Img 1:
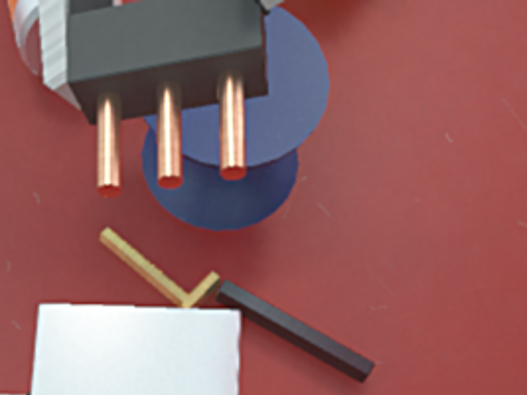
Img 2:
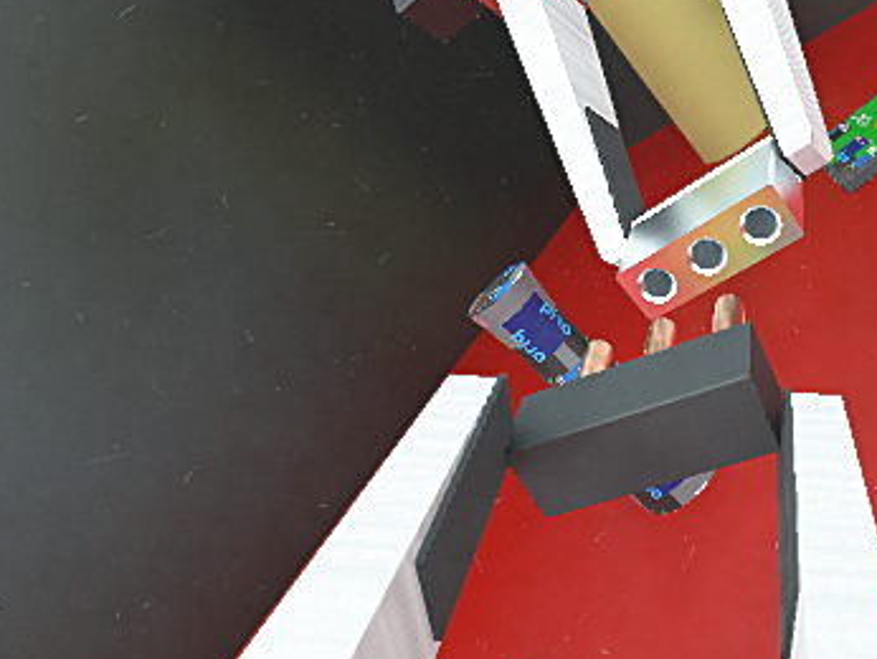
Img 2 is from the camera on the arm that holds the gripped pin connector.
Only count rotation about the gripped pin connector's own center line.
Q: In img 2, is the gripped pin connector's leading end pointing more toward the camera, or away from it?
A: Away
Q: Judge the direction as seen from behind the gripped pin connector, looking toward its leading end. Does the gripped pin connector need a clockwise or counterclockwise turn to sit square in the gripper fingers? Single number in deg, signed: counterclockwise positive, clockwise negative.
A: -24.0
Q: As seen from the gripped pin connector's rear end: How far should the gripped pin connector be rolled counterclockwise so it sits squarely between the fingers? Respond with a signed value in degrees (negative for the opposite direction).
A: -24.0
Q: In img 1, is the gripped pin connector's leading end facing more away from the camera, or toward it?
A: Toward
